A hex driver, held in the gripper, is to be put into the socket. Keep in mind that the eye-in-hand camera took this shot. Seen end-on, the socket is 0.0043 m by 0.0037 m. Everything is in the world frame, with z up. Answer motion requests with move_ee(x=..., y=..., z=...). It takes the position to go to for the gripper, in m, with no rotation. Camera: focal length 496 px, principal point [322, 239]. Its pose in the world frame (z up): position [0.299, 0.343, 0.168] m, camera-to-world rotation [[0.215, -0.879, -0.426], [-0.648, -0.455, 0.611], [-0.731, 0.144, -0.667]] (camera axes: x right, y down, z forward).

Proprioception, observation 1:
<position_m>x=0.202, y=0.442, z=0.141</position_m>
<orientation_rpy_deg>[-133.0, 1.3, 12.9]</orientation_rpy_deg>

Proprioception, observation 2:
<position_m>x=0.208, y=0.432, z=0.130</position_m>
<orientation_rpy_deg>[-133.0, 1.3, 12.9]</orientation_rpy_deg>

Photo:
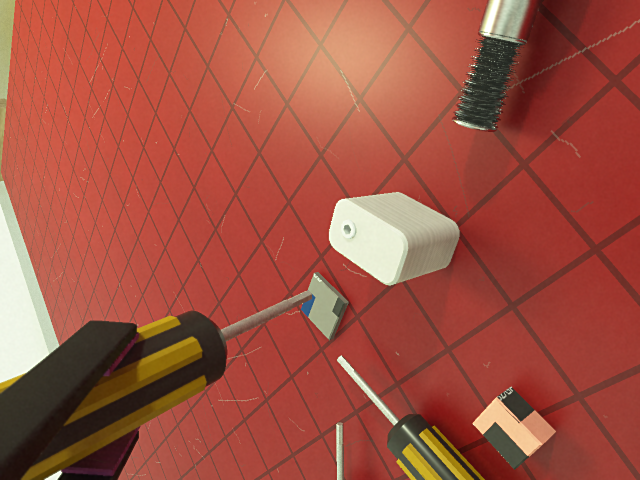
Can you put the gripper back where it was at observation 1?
move_ee(x=0.202, y=0.442, z=0.141)
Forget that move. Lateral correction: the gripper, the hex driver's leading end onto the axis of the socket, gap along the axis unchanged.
move_ee(x=0.221, y=0.447, z=0.130)
